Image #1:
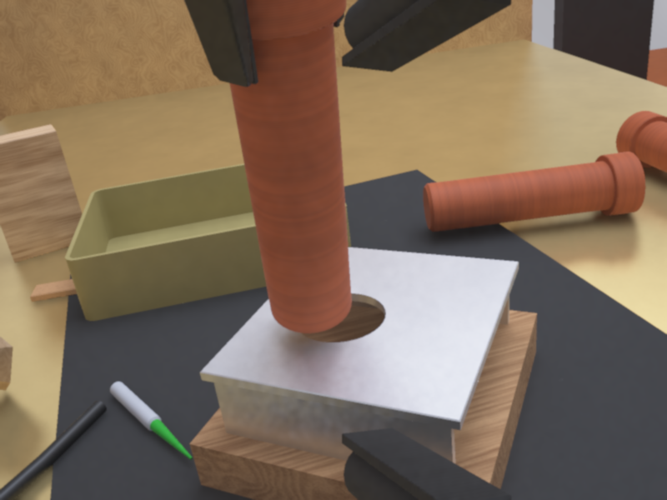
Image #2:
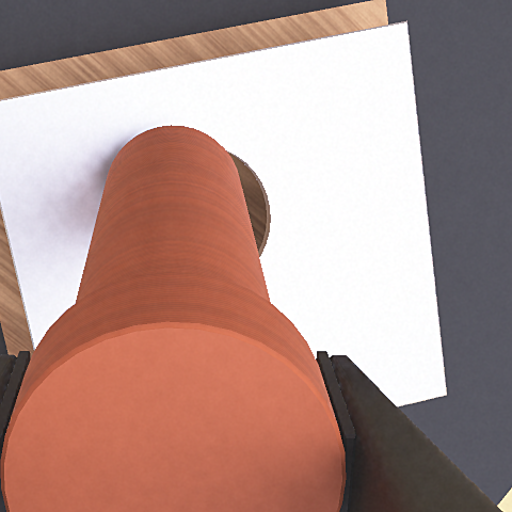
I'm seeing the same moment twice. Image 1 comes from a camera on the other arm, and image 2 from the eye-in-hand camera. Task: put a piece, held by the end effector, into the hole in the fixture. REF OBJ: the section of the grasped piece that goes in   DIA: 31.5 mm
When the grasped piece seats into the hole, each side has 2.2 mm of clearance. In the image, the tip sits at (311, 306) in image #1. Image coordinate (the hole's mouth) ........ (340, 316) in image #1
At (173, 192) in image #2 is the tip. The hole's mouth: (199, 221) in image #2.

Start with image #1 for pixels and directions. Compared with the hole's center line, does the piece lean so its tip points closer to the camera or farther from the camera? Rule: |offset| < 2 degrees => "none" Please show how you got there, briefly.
If it were straight, the piece would be seen about 59° from end-on
It's seen about 45° from end-on
Its rear end leans 59 - 45 = 14° closer to the camera, so its tip points farther from the camera
Final answer: Farther

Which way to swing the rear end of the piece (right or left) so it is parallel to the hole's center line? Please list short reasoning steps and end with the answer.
Tip at (311, 306)
50 mm back along its center line: (298, 203)
If it were straight, that would be at (292, 186)
The difference has a component of 4.1 px right
At about 2.88 px/mm, that's 4.1 / 2.88 = 1.4 mm
Its rear end leans asin(1.4 / 50) = 2° that way, so its tip points left
Final answer: Left

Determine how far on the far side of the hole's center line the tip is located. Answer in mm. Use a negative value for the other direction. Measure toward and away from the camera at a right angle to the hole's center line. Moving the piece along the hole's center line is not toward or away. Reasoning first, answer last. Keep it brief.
Image #1: tip at (311, 306), hole at (340, 316)
Image #2: tip at (173, 192), hole at (199, 221)
Let g be the gap along the axis, d the offset away from image #1's camera, and s the offset to the right in image #1
s ≈ -10.8 mm
In image #1 it looks 5.3 mm out along the axis: 0.85 g + 0.53 d + 0.01 s = 5.3
In image #2 it looks -3.5 mm across the axis (down is positive): -0.9 d + 0.43 s = -3.5
Solving: g = 7.2 mm, d = -1.3 mm
Final answer: -1.3

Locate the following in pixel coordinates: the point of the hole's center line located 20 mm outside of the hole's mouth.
(334, 272)

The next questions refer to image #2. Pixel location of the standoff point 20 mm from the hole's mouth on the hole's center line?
(217, 229)

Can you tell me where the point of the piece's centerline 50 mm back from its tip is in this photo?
(173, 258)

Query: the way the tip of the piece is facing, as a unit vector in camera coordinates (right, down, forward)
[0.00, -0.44, 0.90]

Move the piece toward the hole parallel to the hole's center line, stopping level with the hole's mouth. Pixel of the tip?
(167, 190)

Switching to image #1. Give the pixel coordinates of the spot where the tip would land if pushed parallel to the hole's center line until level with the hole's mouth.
(314, 322)
